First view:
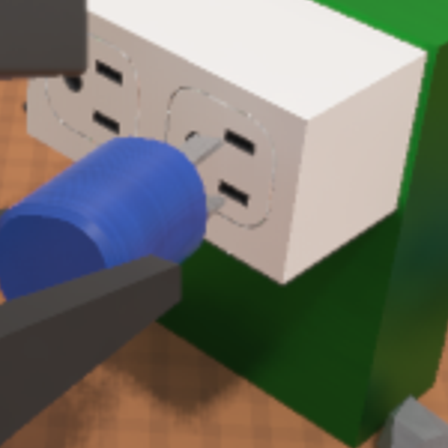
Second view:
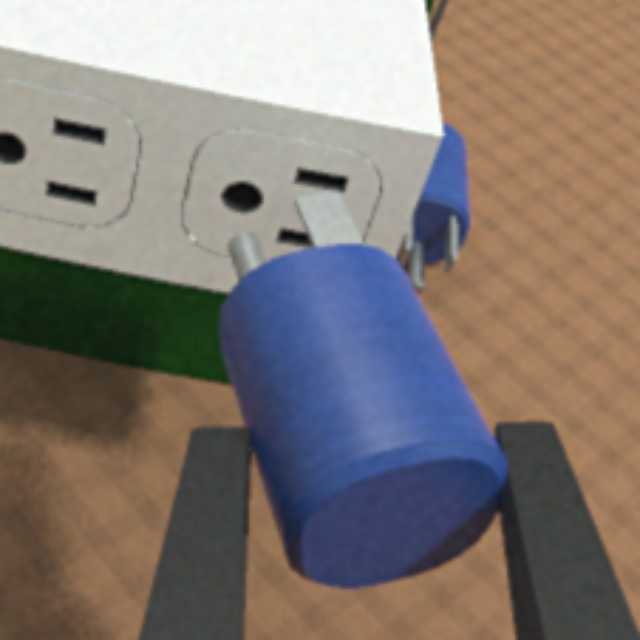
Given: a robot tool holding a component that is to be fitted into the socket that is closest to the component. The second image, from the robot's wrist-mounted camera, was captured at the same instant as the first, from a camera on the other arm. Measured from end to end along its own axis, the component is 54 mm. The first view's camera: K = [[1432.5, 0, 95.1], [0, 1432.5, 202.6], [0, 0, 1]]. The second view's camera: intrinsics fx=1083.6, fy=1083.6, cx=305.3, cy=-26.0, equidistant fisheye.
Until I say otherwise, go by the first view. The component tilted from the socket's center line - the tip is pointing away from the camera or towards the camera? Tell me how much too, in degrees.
away, 16°
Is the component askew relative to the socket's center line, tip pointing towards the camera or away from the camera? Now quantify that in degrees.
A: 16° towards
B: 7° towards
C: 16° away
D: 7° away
C
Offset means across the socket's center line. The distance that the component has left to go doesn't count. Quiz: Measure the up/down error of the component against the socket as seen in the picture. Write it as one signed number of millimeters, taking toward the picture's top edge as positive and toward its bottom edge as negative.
+2 mm
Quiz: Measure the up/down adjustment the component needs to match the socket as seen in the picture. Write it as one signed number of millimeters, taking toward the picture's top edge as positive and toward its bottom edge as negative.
-2 mm
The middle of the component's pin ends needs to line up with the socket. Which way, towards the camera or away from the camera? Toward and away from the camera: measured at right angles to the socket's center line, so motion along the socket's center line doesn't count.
away
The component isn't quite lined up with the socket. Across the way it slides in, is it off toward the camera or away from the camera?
toward
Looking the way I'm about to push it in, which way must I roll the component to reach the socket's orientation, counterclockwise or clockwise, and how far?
Clockwise, 13°.
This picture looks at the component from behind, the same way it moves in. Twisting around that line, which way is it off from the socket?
Counterclockwise.
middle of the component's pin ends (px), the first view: (188, 165)
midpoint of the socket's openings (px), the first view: (217, 157)
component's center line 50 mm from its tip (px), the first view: (63, 265)
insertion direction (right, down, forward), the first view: [0.70, -0.38, 0.60]
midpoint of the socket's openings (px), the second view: (279, 204)
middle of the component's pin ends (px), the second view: (282, 236)
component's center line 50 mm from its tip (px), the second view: (389, 498)
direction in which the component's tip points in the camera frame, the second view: [-0.26, -0.41, 0.88]
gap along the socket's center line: 1.0 cm
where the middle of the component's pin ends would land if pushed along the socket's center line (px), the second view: (284, 193)
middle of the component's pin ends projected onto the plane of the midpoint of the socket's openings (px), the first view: (219, 148)
